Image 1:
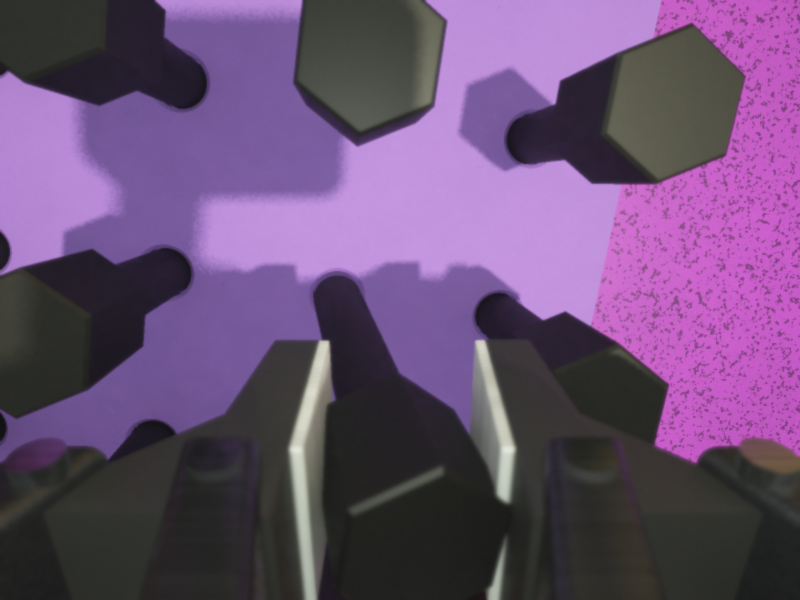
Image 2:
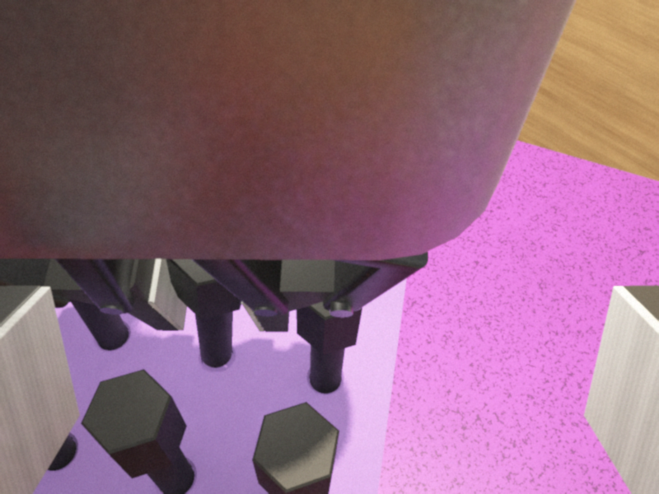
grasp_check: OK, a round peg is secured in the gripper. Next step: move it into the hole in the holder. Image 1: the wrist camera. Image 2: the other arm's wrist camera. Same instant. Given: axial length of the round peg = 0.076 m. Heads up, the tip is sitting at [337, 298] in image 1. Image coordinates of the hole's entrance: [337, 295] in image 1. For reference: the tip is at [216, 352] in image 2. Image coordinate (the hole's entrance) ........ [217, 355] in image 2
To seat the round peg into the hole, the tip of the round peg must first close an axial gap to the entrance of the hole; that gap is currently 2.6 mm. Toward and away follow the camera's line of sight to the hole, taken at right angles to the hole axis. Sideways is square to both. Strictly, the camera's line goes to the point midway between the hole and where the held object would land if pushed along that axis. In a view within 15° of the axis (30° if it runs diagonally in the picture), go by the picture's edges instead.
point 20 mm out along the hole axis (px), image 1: [334, 316]
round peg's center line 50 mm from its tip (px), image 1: [378, 416]
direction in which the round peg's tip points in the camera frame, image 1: [-0.21, -0.33, 0.92]
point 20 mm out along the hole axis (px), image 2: [208, 327]
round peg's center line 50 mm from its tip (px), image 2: [213, 293]
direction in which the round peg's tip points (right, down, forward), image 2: [-0.16, 0.46, 0.87]
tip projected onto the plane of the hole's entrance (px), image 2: [217, 356]
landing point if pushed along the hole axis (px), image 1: [337, 295]

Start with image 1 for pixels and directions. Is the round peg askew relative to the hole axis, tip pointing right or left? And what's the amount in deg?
left, 8°

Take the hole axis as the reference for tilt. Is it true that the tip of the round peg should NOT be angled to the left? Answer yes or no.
yes

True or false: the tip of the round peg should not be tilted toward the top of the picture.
True

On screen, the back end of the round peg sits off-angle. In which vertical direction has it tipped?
Down

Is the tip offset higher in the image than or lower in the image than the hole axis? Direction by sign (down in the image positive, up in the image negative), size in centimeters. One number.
0.00

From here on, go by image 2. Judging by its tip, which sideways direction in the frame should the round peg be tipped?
Right

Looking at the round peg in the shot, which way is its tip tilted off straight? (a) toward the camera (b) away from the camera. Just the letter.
b

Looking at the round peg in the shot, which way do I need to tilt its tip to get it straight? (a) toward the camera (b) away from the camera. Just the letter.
a
